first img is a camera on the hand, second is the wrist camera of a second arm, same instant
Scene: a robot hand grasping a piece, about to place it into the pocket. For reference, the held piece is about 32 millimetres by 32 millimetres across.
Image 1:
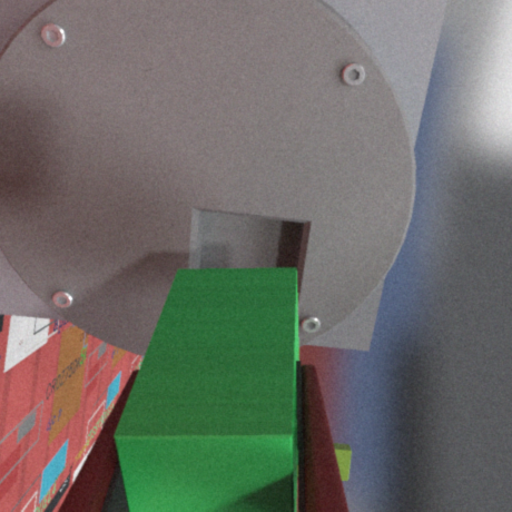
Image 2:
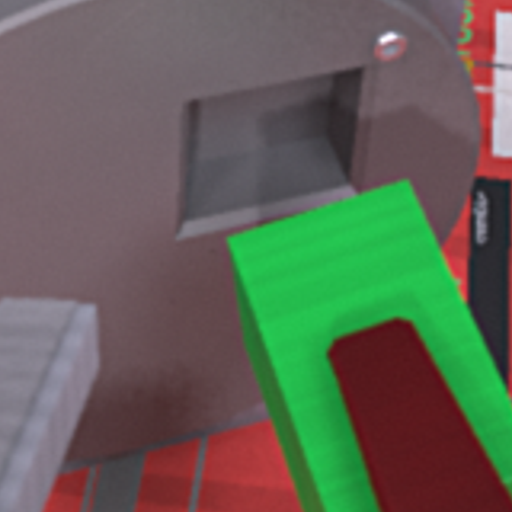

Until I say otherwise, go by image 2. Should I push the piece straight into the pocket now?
Not yet. Turn the piece 9° clockwise, as seen from its tail end. Then slide it straight in.
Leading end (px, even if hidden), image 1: [241, 316]
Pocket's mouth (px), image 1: [246, 265]
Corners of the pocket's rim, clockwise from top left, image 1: [198, 213], [304, 225], [291, 312], [192, 302]
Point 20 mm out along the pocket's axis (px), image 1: [241, 301]
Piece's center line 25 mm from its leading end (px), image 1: [230, 380]
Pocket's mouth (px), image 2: [276, 152]
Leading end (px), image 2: [323, 262]
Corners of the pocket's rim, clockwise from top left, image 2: [192, 107], [368, 72], [352, 193], [187, 230]
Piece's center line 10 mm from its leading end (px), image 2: [342, 308]
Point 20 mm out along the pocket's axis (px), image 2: [310, 235]
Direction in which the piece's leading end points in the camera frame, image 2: [-0.34, -0.61, 0.72]
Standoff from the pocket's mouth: 26.6 mm
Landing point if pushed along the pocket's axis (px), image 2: [277, 150]
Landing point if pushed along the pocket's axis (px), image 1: [247, 265]
